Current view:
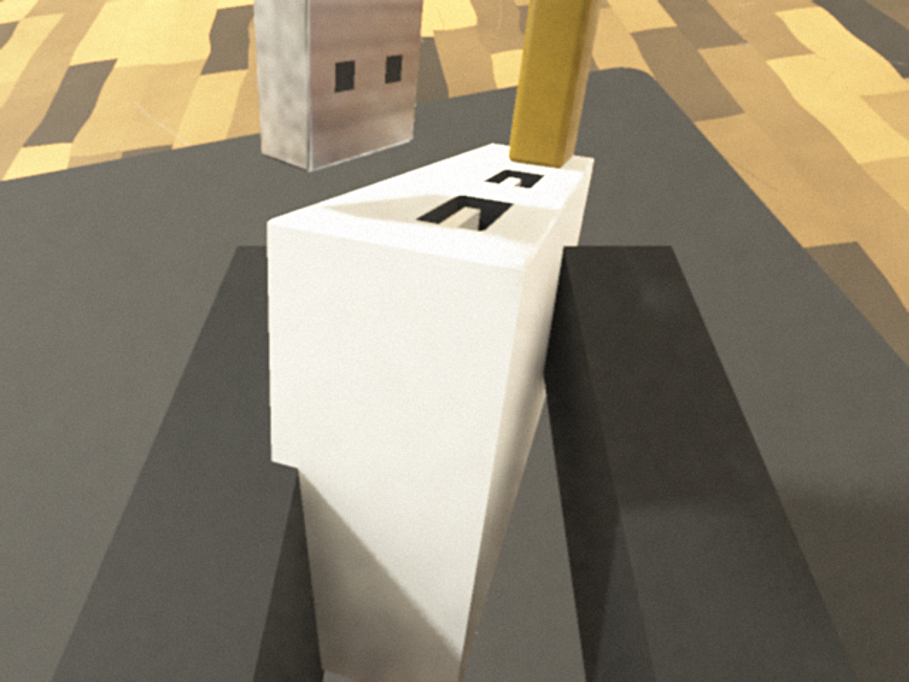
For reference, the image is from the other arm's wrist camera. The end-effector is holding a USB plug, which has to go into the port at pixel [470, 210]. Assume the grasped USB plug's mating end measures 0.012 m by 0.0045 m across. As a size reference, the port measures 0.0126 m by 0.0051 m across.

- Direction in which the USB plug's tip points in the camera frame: [-0.12, 0.82, 0.56]
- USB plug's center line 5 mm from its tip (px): x=344, y=76
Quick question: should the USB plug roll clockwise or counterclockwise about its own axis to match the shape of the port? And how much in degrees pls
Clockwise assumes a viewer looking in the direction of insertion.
Counterclockwise, 15°
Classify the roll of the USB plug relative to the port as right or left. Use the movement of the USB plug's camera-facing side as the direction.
Left
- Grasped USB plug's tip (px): x=342, y=148
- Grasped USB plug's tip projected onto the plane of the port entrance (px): x=341, y=198
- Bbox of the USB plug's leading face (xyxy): [259, 127, 413, 174]
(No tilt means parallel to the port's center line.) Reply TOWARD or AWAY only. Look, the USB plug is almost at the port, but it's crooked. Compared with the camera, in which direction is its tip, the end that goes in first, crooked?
AWAY
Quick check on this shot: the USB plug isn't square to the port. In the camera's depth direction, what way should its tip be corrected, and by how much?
Toward the camera, 10°
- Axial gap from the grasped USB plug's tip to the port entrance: 0.37 cm
